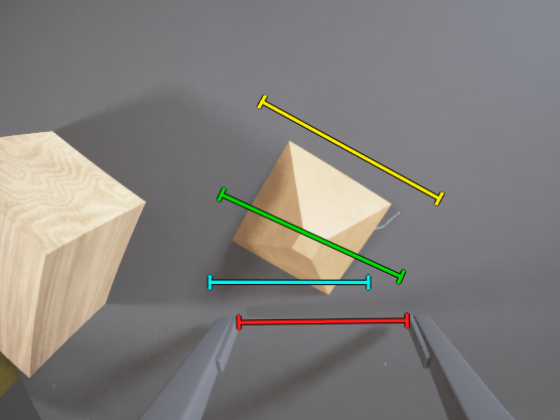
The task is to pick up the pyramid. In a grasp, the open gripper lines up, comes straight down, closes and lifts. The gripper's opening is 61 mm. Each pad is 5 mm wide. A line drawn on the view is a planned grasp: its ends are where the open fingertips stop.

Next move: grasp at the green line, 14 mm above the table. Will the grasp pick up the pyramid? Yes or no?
No
